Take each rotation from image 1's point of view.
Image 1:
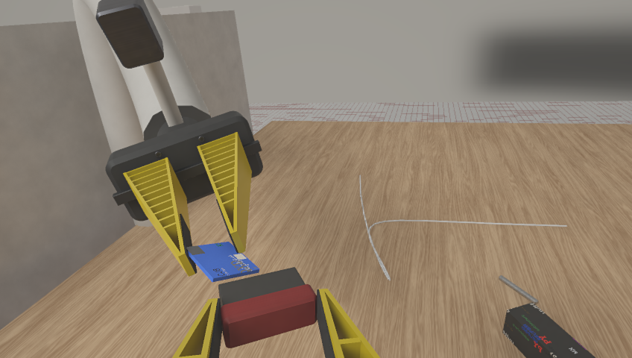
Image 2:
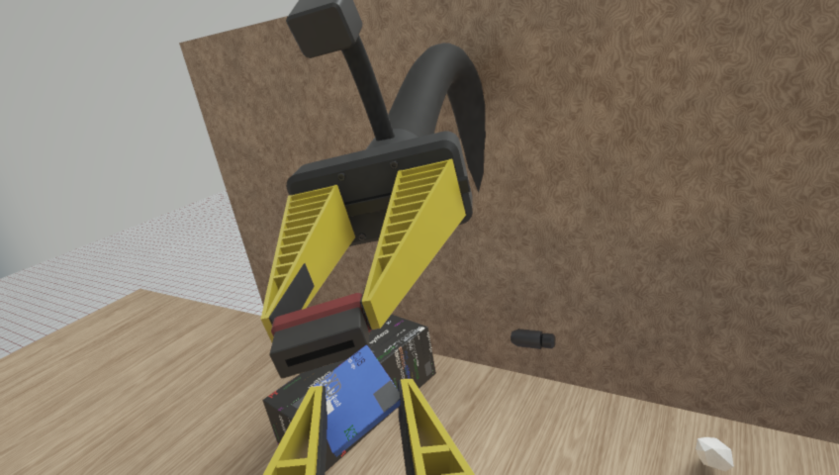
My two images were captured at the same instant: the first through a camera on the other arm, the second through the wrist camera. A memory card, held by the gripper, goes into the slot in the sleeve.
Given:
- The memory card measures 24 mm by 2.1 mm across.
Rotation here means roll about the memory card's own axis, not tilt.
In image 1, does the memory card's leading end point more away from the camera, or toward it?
toward
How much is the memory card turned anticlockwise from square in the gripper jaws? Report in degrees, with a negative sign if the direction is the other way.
-30
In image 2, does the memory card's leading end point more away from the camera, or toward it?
away
